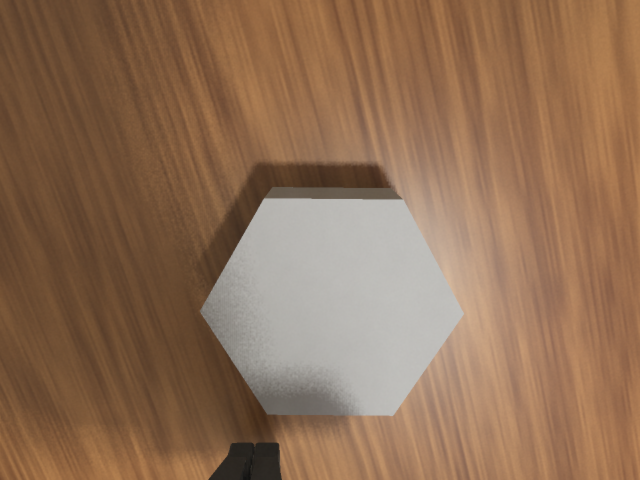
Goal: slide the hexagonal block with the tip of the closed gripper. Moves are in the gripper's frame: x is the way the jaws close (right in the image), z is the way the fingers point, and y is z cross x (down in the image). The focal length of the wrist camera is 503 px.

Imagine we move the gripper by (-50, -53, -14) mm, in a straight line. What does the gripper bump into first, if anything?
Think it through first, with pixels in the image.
Path of the gripper's tip: (255, 458) to (67, 330)
Height above the table: 10 mm to 24 mm
Nothing is in the way.
Answer: Nothing
